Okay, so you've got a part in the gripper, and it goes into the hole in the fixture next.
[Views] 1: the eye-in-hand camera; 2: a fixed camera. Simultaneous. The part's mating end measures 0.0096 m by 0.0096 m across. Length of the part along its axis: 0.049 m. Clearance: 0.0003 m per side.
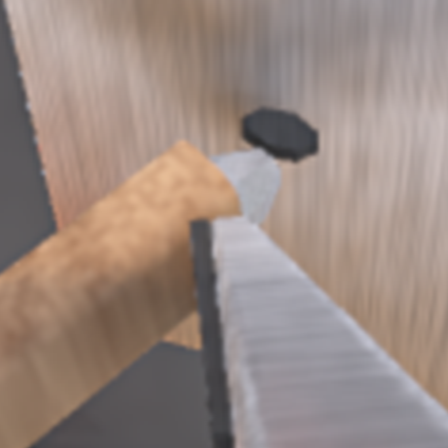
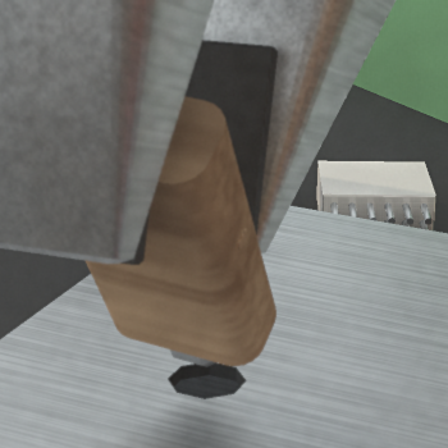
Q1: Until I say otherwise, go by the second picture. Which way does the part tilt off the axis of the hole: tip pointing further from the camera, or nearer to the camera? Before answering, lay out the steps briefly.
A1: If it were straight, the part would be seen about 63° from end-on
It's seen about 31° from end-on
Its back end leans 63 - 31 = 32° nearer to the camera, so its tip points further from the camera
=> Further

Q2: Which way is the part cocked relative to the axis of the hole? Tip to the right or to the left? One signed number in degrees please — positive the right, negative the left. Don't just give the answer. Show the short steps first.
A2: Tip at (207, 350)
30 mm back along its center line: (162, 227)
If it were straight, that would be at (207, 143)
The difference has a component of 43.0 px to the left
At about 8.01 px/mm, that's 43.0 / 8.01 = 5.4 mm
Its back end leans asin(5.4 / 30) = 10° that way, so its tip points to the right
=> 10
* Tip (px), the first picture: (268, 164)
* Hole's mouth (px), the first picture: (279, 135)
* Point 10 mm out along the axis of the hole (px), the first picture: (262, 195)
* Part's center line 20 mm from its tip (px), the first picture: (149, 256)
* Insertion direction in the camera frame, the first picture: [0.34, -0.67, 0.66]
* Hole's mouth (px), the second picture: (207, 379)
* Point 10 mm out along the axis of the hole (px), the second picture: (207, 315)
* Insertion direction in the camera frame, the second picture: [-0.02, 0.91, 0.42]
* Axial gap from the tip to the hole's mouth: 4.9 mm
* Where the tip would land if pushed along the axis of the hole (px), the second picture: (207, 381)
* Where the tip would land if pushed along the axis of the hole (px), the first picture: (276, 136)

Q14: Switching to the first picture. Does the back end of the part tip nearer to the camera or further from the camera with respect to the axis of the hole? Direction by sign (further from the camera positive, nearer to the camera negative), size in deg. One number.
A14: 12

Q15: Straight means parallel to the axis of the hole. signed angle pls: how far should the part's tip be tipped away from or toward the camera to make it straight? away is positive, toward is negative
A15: +12°
